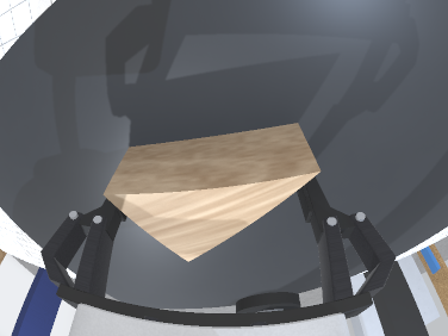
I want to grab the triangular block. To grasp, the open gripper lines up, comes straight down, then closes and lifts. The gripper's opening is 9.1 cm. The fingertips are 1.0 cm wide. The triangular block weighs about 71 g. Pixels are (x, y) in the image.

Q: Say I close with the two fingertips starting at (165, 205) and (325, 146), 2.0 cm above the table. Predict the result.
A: A finger hits the triangular block on the way in.
